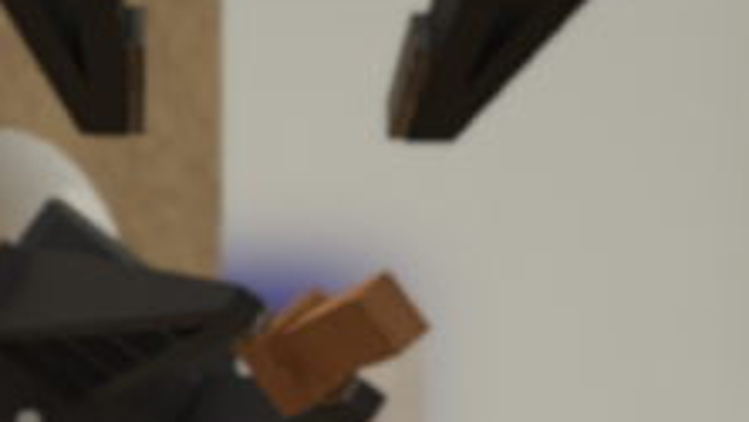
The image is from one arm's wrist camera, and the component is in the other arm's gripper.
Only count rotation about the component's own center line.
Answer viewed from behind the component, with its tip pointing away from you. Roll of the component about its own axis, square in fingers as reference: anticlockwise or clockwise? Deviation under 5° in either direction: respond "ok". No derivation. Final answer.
anticlockwise

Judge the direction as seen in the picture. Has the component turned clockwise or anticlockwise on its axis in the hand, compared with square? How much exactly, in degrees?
16.3° clockwise
